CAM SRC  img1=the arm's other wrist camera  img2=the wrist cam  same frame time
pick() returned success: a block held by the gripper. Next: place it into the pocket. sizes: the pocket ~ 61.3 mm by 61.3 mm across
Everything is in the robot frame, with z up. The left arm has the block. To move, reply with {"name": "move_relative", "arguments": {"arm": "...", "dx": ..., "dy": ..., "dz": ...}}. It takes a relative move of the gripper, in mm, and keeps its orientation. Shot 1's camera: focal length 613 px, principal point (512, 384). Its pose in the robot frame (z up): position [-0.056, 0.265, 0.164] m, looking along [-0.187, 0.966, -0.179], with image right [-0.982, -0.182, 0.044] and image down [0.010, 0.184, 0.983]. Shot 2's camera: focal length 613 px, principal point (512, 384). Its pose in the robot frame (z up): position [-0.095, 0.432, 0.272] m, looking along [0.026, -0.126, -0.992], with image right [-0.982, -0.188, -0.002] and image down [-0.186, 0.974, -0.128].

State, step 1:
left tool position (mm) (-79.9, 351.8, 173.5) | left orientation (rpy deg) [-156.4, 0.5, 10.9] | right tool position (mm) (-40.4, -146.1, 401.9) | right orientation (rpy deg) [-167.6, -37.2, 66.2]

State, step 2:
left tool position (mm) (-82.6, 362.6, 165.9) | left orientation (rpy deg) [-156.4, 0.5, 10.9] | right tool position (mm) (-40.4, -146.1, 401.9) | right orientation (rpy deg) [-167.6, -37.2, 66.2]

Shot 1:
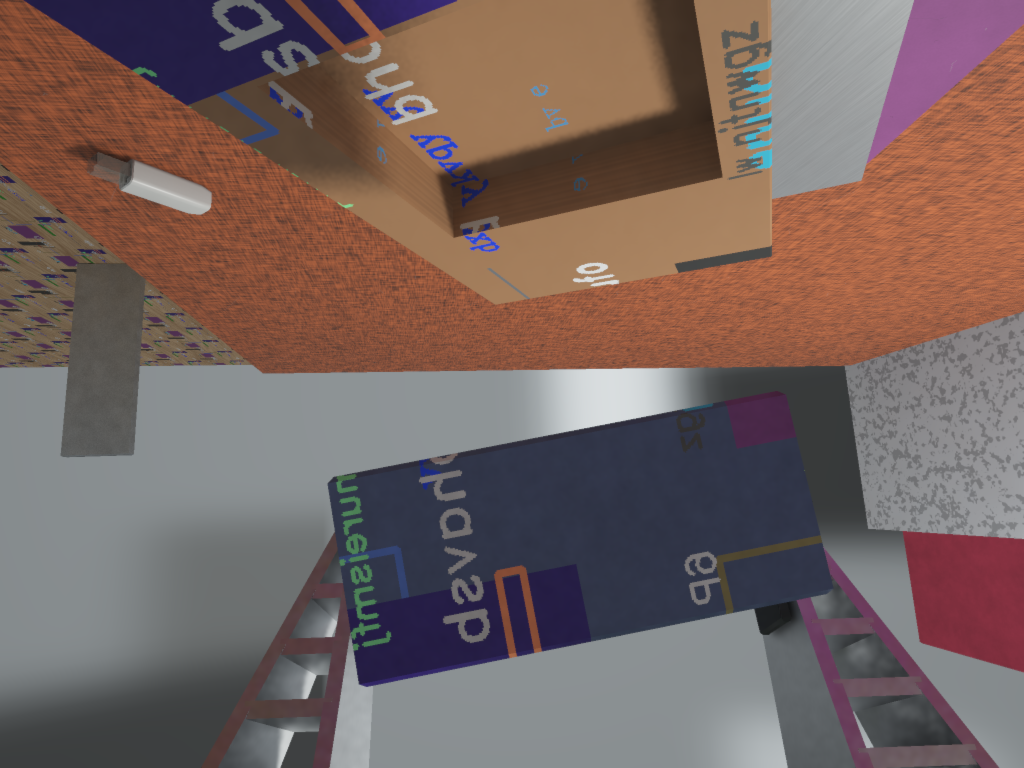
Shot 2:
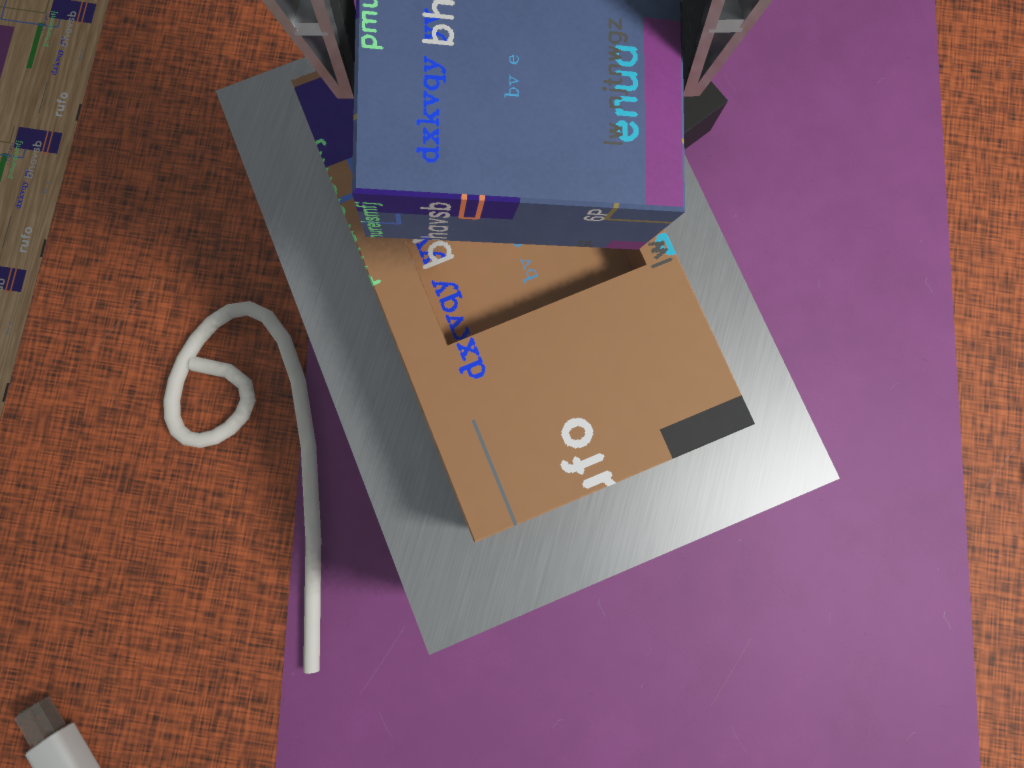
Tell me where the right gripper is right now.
(-40.4, -146.1, 401.9)
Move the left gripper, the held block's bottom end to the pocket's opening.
{"name": "move_relative", "arguments": {"arm": "left", "dx": 0.9, "dy": -1.6, "dz": -52.4}}
